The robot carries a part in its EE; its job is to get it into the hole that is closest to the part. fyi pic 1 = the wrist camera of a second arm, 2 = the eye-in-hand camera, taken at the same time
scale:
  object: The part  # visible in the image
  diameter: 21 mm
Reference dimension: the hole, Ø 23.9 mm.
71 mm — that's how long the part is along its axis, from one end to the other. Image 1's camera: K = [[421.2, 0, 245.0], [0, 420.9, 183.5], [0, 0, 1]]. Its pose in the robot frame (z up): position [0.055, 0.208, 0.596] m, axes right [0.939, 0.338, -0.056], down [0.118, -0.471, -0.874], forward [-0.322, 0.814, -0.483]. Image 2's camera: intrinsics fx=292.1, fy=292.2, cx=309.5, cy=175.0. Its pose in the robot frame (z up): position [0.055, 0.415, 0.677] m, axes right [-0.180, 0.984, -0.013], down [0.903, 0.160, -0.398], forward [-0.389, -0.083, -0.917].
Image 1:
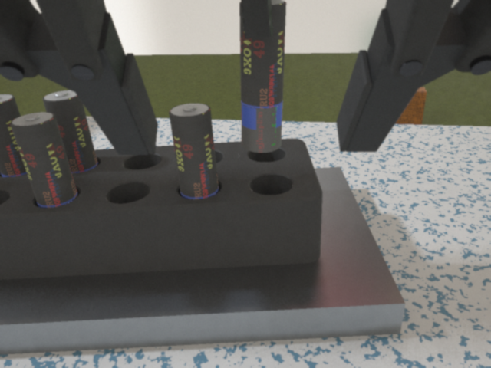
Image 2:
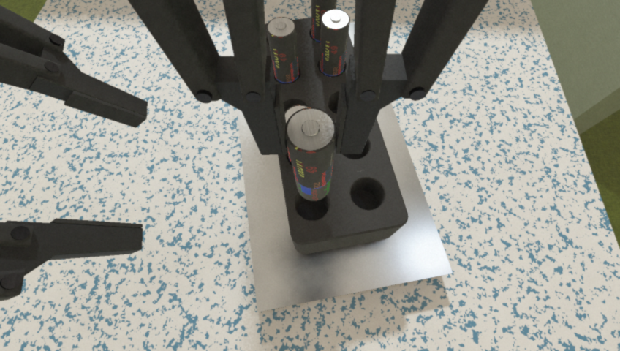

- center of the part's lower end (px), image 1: [261, 144]
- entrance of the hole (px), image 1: [271, 183]
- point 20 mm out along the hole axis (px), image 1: [270, 150]
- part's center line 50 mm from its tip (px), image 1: [262, 47]
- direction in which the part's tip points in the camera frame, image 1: [0.01, 0.86, 0.50]
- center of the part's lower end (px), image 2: [313, 184]
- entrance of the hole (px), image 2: [312, 203]
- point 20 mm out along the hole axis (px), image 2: [311, 193]
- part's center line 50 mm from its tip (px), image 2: [311, 150]
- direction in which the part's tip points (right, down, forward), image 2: [0.03, 0.35, 0.94]
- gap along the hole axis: 22.9 mm
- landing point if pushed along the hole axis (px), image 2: [313, 196]
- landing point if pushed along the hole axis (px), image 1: [262, 182]

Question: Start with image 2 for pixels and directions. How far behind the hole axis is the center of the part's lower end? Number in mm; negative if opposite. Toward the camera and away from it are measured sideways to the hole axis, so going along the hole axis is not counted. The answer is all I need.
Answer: +4.7

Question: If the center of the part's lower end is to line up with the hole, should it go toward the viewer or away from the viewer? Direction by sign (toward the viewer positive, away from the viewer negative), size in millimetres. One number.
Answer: +4.7

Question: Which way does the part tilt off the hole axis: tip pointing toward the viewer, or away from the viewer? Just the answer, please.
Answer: away
